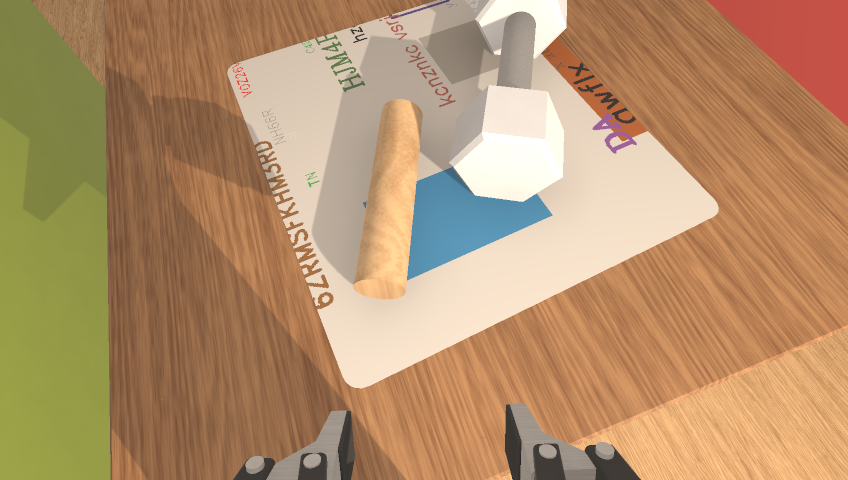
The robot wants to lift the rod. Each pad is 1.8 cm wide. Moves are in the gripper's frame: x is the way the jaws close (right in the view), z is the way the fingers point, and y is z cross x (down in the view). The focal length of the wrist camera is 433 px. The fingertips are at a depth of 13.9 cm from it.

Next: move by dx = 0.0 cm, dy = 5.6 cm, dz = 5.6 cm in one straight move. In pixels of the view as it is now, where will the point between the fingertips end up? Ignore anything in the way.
(429, 445)

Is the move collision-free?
Yes.
